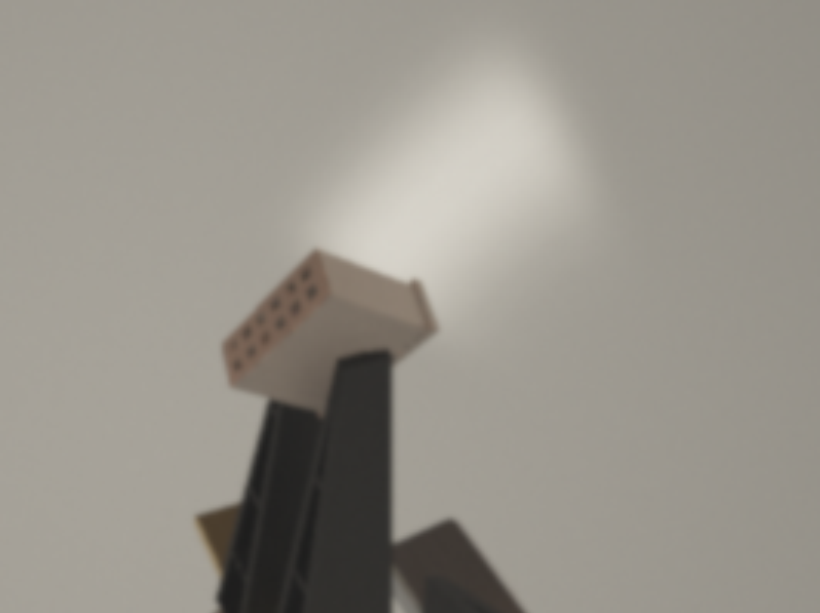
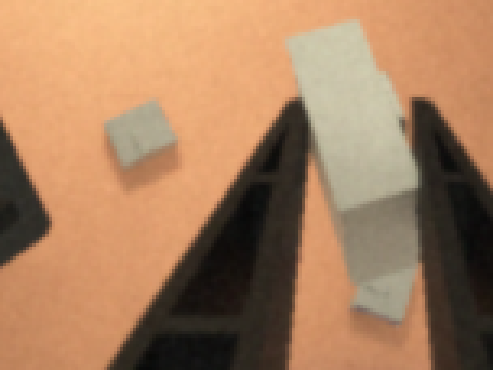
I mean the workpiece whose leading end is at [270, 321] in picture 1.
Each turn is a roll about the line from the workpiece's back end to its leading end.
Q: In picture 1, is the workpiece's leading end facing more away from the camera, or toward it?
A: Toward
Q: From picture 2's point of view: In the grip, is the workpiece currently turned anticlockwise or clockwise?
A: Anticlockwise
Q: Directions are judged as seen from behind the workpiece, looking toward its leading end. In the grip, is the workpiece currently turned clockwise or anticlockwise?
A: Anticlockwise
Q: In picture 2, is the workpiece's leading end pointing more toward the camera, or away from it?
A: Away
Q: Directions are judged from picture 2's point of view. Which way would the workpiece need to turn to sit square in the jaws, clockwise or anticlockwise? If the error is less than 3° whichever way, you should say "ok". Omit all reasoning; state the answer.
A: Clockwise
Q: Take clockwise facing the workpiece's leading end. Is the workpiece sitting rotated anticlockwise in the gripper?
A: No
